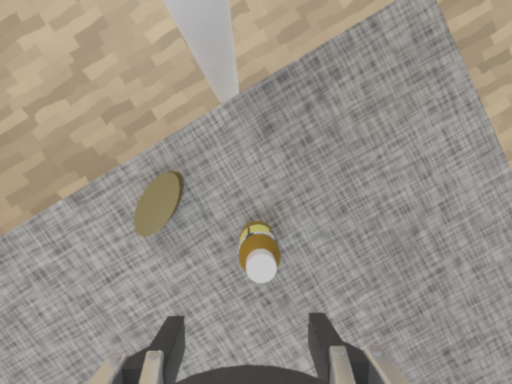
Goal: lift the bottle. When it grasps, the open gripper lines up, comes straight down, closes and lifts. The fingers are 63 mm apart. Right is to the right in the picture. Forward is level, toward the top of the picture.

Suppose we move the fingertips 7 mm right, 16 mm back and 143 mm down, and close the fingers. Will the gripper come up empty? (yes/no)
no
